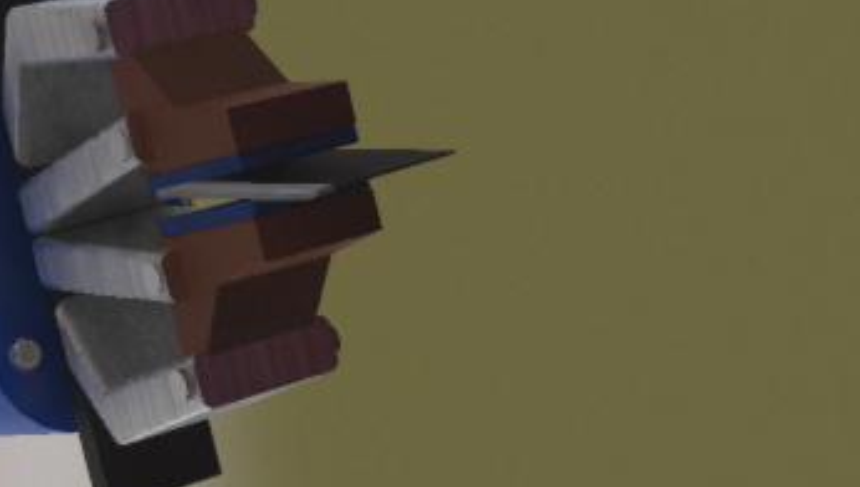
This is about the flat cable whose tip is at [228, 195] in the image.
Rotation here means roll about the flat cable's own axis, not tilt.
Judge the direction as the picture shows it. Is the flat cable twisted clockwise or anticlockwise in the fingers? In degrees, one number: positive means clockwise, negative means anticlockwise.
14
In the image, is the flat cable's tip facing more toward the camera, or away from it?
Toward
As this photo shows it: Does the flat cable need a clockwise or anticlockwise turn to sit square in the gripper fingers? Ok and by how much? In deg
14° anticlockwise
